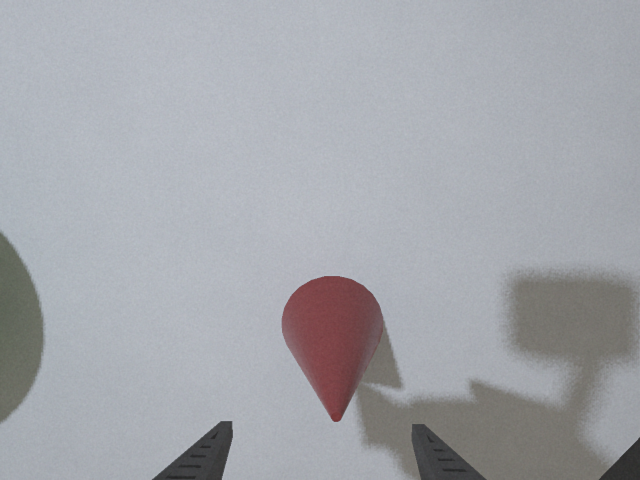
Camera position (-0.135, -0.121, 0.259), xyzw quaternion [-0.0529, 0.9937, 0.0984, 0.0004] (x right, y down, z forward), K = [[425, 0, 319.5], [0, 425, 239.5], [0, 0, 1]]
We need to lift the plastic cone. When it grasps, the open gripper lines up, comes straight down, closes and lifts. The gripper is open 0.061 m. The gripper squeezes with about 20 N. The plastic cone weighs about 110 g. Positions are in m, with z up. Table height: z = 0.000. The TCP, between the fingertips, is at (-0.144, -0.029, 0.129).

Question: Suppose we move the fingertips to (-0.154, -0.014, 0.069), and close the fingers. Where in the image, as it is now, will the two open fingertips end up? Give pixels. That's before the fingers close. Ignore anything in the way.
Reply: (277, 381) and (402, 382)

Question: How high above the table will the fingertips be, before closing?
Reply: 0.069 m

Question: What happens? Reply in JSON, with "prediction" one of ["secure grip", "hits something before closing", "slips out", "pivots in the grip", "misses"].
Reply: {"prediction": "secure grip"}

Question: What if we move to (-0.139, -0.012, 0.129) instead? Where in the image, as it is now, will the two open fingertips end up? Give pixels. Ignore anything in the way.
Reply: (216, 470) and (391, 473)
